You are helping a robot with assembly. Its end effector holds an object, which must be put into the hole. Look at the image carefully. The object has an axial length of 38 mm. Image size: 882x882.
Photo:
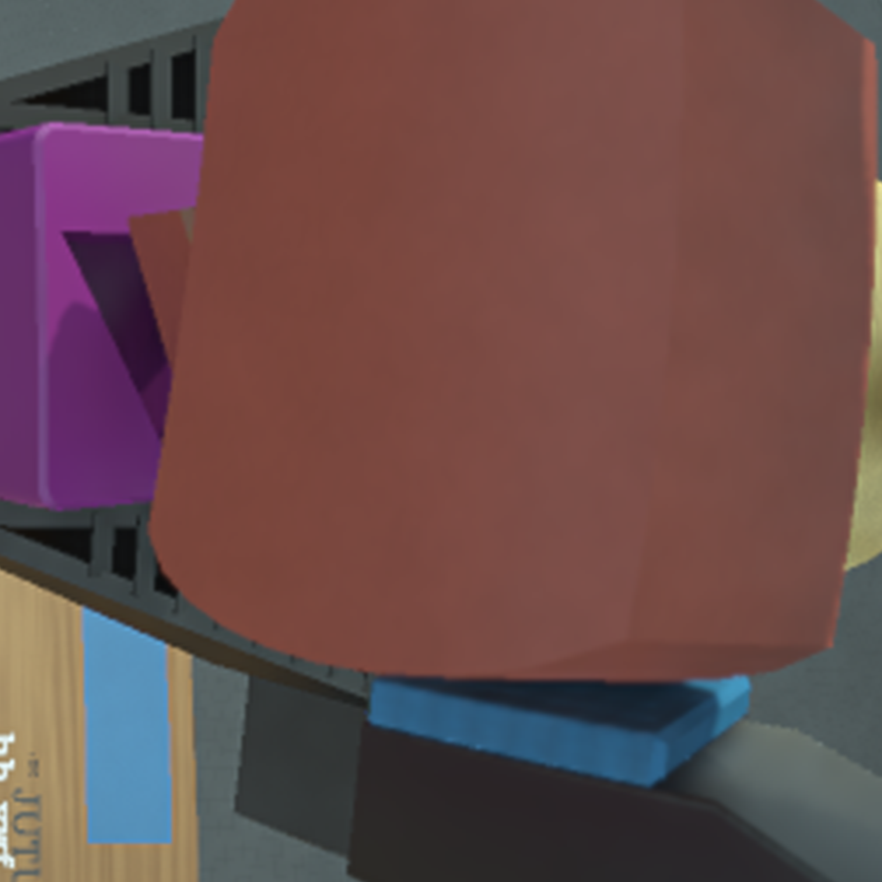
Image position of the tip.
x=212, y=311
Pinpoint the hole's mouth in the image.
x=175, y=315
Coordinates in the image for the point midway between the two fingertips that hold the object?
x=441, y=314
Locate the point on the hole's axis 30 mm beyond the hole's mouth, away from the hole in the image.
x=596, y=307
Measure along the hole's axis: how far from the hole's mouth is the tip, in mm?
3.4 mm
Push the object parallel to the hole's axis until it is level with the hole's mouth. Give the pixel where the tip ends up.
x=175, y=312
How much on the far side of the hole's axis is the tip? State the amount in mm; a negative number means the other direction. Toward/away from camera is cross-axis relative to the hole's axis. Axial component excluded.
0.0
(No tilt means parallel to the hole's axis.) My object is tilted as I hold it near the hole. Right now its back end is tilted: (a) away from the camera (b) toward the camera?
b
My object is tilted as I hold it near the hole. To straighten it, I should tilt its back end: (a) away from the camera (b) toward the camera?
a
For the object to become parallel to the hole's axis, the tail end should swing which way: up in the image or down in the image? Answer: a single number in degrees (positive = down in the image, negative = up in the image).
0
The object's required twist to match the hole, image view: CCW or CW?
CCW
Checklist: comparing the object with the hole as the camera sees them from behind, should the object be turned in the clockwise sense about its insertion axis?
No
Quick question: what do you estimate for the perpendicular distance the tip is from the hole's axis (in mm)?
0.2 mm
